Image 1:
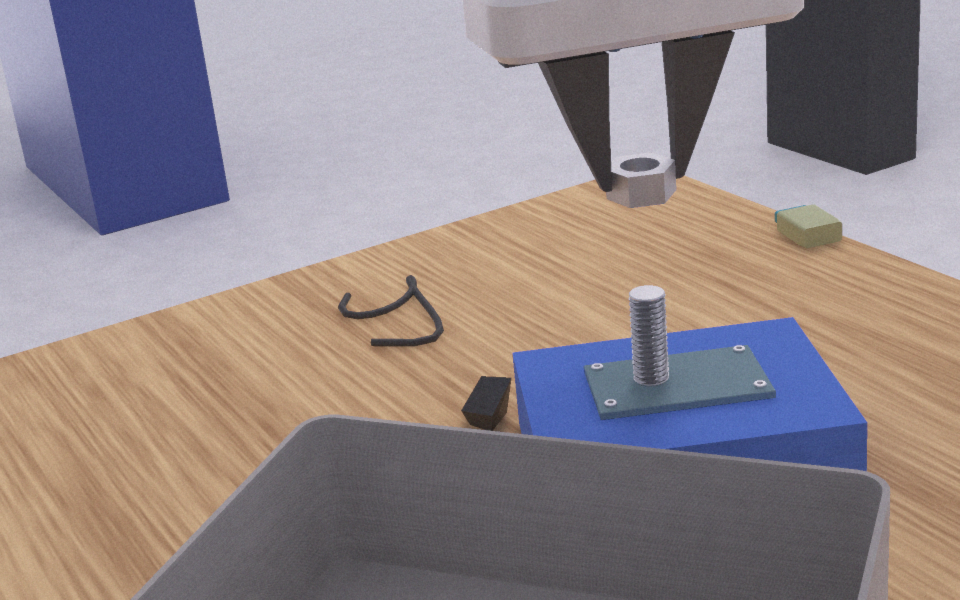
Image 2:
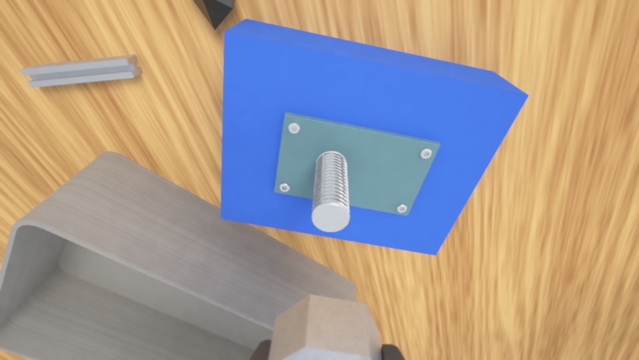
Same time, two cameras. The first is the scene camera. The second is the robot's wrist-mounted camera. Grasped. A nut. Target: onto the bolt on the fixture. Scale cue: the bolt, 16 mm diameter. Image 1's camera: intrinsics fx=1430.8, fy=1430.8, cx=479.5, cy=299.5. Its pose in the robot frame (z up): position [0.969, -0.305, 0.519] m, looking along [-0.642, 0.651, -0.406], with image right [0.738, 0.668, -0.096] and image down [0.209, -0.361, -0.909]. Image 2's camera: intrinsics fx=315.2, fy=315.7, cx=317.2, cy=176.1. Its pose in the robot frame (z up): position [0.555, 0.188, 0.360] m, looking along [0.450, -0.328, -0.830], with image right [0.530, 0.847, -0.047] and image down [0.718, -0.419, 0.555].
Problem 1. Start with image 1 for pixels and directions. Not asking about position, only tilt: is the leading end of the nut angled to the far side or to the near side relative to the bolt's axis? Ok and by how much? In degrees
far side, 1.3°
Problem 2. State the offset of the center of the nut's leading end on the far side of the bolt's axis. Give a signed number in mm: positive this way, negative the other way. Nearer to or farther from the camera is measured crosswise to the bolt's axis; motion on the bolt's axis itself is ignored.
0.0
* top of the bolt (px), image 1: [646, 292]
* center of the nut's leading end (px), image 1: [641, 195]
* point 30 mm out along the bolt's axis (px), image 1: [643, 227]
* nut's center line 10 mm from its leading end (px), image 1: [640, 172]
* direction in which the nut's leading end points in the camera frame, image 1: [0.10, 0.90, 0.43]
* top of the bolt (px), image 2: [330, 218]
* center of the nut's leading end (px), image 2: [328, 324]
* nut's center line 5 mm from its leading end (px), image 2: [327, 342]
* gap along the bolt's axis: 44.5 mm
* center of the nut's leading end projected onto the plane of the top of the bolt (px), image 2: [330, 218]
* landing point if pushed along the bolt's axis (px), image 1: [646, 292]
